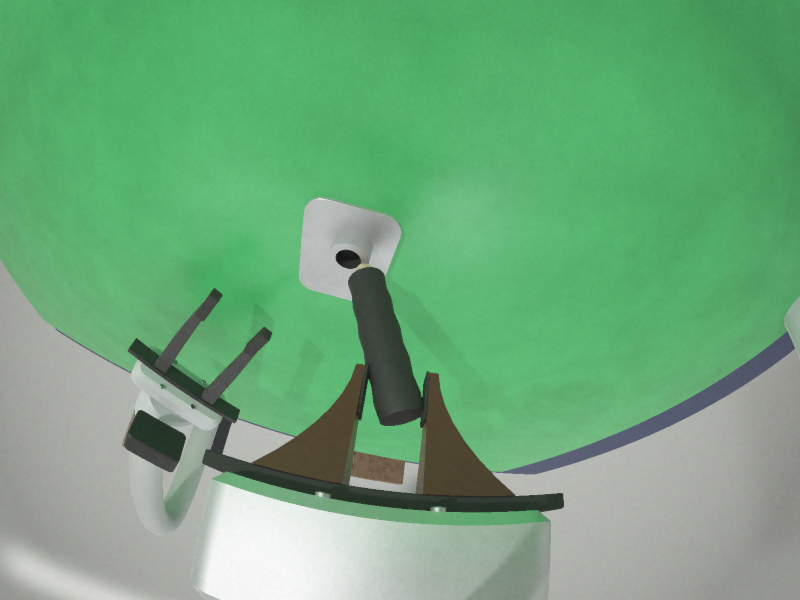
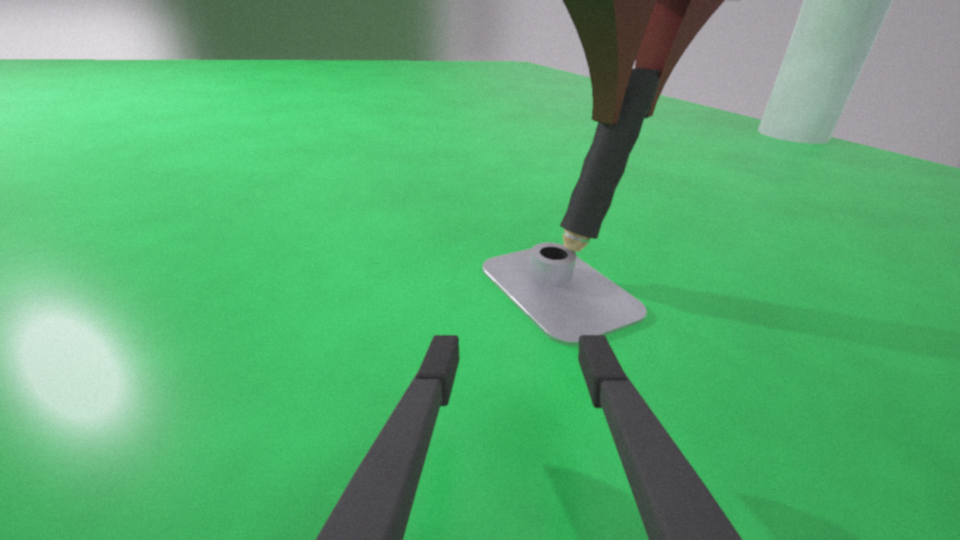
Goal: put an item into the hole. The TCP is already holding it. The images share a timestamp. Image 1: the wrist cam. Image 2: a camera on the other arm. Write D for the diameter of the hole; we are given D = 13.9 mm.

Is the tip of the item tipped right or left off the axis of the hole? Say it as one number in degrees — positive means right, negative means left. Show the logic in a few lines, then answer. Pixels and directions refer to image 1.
Tip at (363, 268)
50 mm back along its center line: (383, 348)
If it were straight, that would be at (343, 349)
The difference has a component of 38.3 px right
At about 2.29 px/mm, that's 38.3 / 2.29 = 16.7 mm
Its back end leans asin(16.7 / 50) = 20° that way, so its tip points left
So: -20
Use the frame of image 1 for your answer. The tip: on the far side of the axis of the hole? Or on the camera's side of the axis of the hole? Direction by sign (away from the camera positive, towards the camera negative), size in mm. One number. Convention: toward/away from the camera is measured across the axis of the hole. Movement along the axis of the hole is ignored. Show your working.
Image 1: tip at (363, 268), hole at (348, 259)
Image 2: tip at (571, 248), hole at (553, 253)
Let g be the gap along the axis, d the offset away from image 1's camera, and s the offset to the right in image 1
s ≈ 9.3 mm
In image 1 it looks 2.2 mm out along the axis: 0.71 g + 0.71 d - 0.03 s = 2.2
In image 2 it looks 3.4 mm out along the axis: 0.88 g - 0.36 d + 0.3 s = 3.4
Solving: g = 1.5 mm, d = 2.0 mm
So: +2.0
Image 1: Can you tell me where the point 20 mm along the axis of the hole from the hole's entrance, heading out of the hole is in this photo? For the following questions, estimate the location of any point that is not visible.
(339, 287)
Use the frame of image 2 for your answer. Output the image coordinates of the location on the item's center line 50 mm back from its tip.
(610, 148)
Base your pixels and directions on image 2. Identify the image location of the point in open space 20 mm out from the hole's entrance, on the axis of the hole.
(559, 215)
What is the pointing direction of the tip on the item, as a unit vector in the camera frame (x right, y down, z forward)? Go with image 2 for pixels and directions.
[-0.30, 0.91, 0.29]
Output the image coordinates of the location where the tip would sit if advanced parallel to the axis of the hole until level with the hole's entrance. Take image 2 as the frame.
(571, 251)
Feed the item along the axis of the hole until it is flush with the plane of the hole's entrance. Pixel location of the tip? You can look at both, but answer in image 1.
(364, 266)
